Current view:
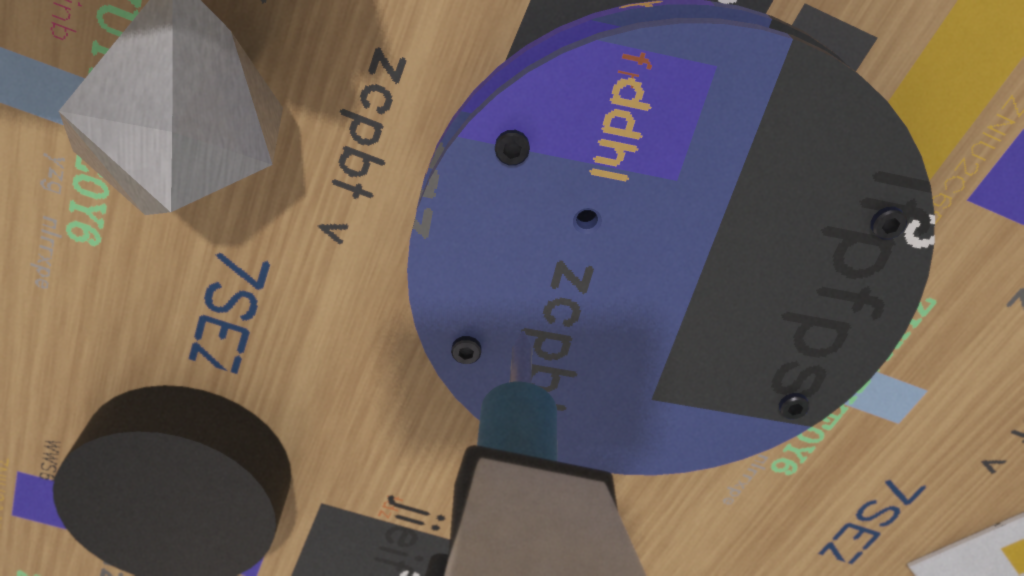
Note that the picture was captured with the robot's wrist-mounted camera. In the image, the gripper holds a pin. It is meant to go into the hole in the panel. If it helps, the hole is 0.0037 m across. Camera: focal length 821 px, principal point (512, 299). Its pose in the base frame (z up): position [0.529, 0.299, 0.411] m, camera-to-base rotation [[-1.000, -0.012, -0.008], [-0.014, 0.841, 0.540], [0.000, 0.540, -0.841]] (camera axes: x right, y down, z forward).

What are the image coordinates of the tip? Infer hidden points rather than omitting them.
(523, 331)
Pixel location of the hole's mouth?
(587, 221)
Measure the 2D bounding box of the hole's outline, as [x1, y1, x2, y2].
[576, 211, 598, 230]
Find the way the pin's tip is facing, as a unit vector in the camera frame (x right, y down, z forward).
[0.04, -0.54, 0.84]
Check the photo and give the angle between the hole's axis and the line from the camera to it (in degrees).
28°
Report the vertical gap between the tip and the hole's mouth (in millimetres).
18.5 mm
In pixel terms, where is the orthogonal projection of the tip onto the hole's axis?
(596, 278)
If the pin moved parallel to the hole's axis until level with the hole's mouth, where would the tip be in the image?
(521, 270)
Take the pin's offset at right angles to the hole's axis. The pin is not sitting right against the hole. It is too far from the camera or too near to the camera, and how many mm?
Too far from the camera, by 8.4 mm.
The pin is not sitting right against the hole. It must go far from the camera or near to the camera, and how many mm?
Near to the camera, by 8.4 mm.
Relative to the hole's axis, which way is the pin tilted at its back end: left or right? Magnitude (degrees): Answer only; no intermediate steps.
left, 2°
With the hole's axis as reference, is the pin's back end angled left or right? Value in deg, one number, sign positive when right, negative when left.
-2
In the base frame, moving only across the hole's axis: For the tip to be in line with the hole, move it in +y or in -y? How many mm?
-y, 9.8 mm
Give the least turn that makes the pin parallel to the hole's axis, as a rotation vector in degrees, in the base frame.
[0, -2, 0]
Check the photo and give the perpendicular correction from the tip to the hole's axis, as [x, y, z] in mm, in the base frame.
[-10.7, -9.8, 0.0]
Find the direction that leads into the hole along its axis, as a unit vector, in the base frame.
[0.00, 0.00, -1.00]
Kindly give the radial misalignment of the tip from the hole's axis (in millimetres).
14.5 mm
